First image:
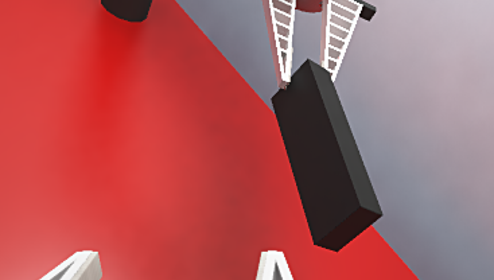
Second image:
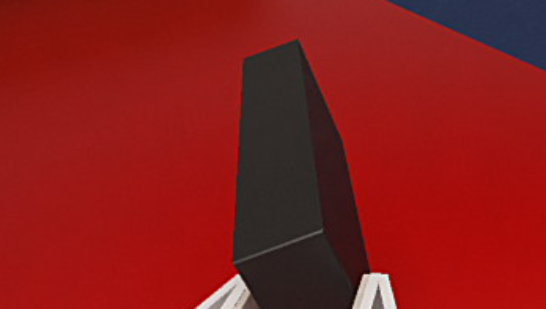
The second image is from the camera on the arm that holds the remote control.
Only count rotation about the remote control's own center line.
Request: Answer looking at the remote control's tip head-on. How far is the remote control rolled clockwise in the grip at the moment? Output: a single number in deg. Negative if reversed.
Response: 15
